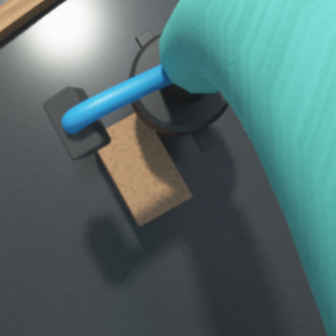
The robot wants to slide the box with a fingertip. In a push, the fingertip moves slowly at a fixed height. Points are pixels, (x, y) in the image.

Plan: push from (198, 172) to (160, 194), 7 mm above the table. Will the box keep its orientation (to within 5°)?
No.
